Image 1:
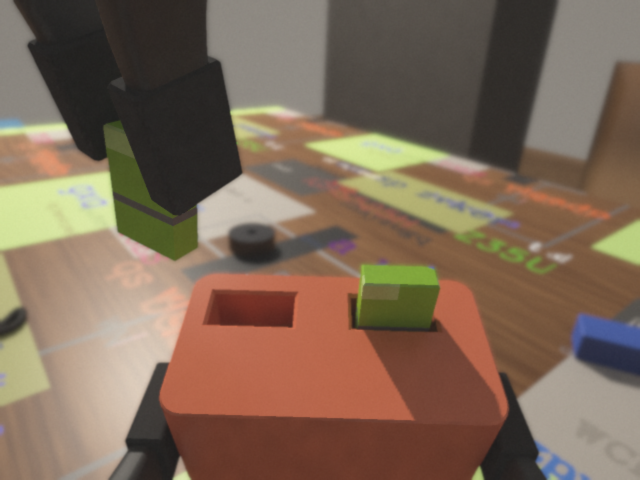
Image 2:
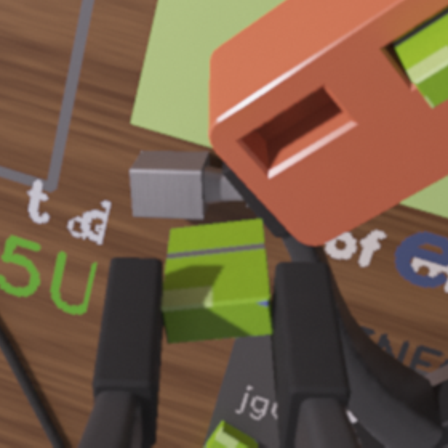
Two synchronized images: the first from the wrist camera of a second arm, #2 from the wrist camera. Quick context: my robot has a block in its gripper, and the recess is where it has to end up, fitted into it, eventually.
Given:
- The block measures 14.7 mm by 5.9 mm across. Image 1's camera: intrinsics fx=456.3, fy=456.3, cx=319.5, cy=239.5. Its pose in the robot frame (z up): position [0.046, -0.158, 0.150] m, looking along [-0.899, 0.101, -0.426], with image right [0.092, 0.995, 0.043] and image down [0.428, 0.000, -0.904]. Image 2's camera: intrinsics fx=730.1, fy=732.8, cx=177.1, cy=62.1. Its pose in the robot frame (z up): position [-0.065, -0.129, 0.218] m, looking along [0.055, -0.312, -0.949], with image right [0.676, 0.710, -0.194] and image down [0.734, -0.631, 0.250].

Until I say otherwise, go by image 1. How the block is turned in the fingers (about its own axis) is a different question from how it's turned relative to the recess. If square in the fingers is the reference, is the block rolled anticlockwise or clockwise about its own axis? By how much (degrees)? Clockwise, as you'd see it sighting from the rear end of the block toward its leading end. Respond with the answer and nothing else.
anticlockwise, 10°

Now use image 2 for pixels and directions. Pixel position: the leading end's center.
[218, 238]

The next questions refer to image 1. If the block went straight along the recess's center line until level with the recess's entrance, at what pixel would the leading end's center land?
[174, 302]

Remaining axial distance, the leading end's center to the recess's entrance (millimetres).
17 mm

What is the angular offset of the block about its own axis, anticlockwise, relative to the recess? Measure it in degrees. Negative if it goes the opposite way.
-30

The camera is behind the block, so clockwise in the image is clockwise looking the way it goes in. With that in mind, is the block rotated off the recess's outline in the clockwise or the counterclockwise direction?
It's rotated off in the clockwise direction.

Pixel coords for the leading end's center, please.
[157, 241]

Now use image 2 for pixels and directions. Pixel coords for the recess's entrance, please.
[295, 132]

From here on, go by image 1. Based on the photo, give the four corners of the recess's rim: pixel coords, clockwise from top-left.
[214, 291], [295, 293], [292, 325], [206, 323]

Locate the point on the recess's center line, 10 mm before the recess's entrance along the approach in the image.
[248, 273]

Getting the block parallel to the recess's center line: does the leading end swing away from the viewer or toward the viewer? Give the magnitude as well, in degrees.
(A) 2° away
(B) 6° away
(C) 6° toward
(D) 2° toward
B

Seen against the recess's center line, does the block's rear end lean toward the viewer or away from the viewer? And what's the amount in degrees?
away, 6°

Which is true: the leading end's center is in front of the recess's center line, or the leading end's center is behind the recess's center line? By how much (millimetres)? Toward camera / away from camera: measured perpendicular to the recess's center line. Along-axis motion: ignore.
behind, 6 mm

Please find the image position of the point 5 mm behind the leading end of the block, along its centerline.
[155, 218]

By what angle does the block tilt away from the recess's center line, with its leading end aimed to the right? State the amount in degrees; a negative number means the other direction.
-8

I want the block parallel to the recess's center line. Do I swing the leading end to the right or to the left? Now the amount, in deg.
right, 8°

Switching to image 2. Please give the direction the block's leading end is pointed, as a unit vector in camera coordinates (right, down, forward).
[0.06, -0.29, 0.95]

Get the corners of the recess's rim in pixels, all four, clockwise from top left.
[240, 141], [323, 88], [351, 123], [269, 173]

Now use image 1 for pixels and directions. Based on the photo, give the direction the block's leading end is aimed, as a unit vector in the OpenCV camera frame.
[-0.12, 0.84, 0.52]

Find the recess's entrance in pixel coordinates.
[252, 308]

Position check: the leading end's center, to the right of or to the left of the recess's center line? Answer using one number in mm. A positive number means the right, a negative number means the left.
-15

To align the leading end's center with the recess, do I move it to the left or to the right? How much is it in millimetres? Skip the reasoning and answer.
right, 15 mm

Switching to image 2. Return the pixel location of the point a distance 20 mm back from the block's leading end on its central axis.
[217, 316]

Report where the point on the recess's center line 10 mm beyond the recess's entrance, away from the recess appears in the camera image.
[301, 165]

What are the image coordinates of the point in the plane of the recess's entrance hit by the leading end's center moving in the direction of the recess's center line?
[218, 176]

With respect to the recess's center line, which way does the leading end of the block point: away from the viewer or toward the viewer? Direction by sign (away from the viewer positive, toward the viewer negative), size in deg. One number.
+10
